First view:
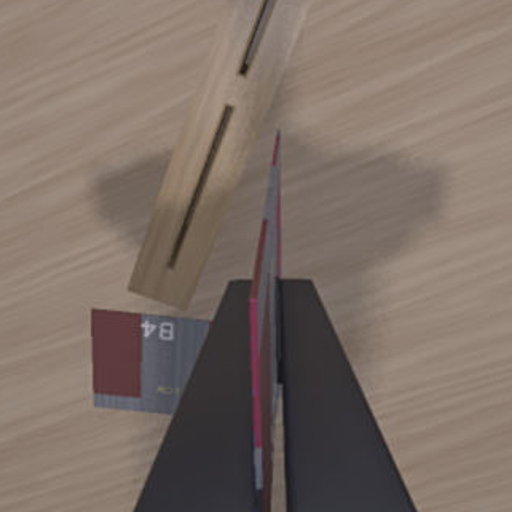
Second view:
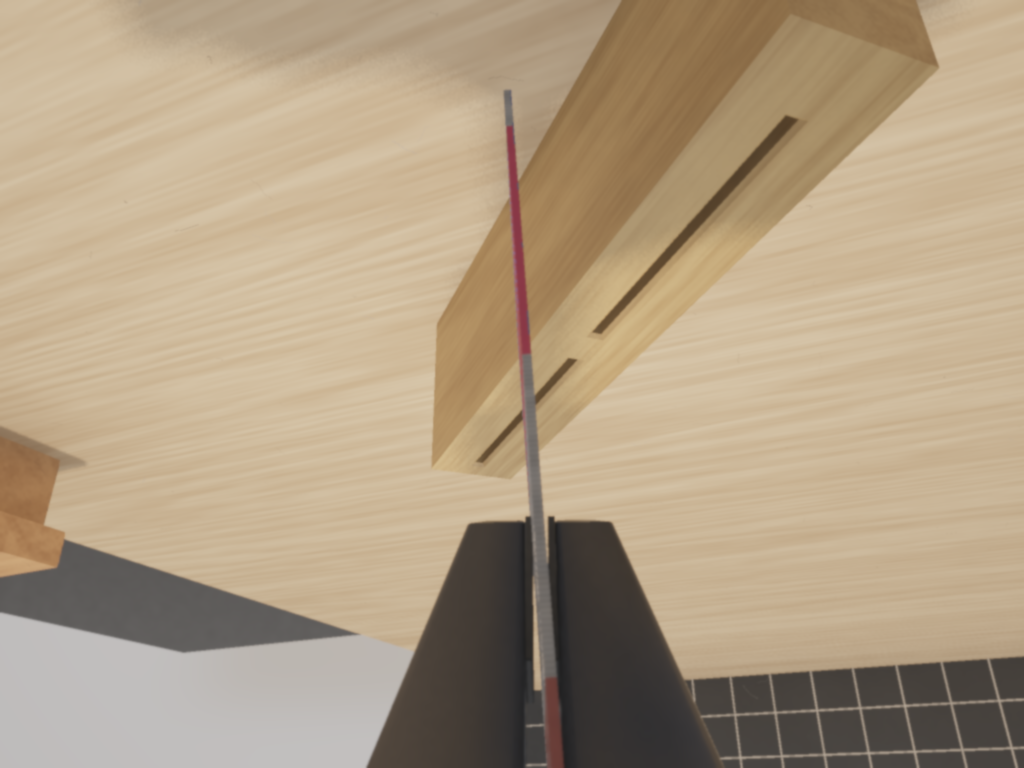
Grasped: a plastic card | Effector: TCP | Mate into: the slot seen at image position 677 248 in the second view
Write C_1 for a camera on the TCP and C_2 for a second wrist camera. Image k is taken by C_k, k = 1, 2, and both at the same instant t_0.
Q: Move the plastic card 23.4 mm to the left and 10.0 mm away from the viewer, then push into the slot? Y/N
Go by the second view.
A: No. That move goes the wrong way. Tilt the plastic card's back end 2.7° to the left, pivoting on its tip. Turn it 22.9° clockwise, as seen from its back end. Shift the plastic card 23.4 mm to the right and 10.0 mm away from the viewer. Then push it straight in.
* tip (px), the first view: (279, 220)
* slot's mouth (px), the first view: (197, 193)
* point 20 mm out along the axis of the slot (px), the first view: (186, 219)
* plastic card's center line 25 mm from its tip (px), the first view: (276, 259)
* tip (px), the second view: (514, 236)
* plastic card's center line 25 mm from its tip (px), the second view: (525, 393)
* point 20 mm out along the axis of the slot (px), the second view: (691, 364)
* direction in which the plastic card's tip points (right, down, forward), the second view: [-0.06, -0.88, 0.46]
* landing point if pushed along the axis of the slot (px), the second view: (514, 220)
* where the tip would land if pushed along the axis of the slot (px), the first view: (279, 216)
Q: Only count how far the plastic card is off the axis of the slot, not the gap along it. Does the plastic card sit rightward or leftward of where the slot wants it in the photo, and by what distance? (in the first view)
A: Rightward, 25.3 mm
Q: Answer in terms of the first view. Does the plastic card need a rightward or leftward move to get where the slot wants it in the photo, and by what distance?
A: Leftward, 25.3 mm
